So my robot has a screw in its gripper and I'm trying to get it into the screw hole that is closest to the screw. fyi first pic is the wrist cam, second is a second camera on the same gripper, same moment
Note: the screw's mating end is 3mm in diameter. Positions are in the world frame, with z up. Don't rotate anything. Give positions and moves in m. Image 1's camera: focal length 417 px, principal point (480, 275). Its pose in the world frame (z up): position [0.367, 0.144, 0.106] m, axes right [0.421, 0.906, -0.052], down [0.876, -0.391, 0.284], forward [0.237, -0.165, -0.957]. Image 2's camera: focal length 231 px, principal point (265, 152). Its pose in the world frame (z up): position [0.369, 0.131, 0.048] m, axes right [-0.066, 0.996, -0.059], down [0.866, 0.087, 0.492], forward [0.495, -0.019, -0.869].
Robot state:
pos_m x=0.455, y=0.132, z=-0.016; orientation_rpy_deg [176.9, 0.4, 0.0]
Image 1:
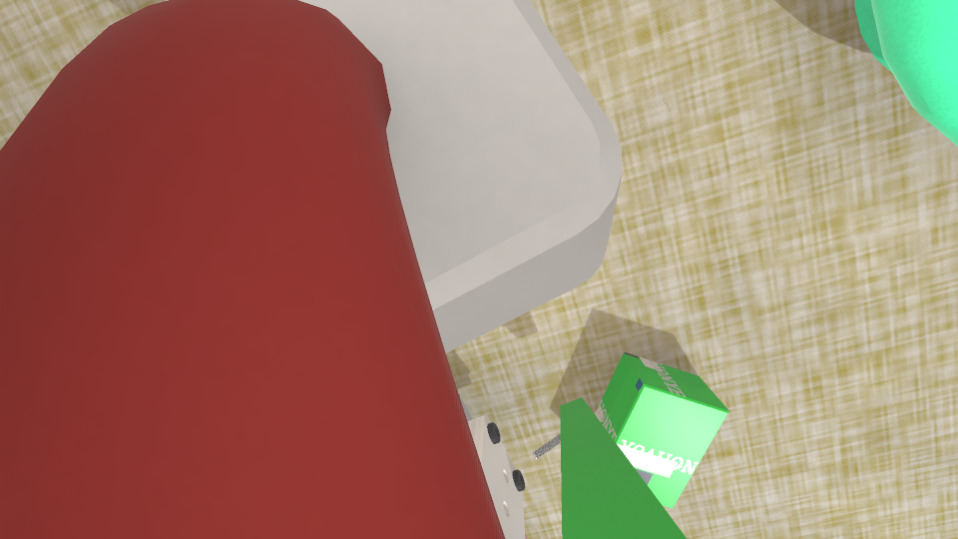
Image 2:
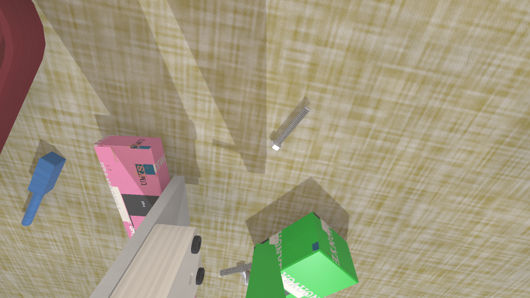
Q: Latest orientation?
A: [176.9, 0.4, 0.0]
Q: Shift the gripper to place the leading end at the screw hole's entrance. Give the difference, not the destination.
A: x=0.002, y=-0.011, z=0.002
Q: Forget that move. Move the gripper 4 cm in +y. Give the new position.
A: x=0.455, y=0.172, z=-0.016
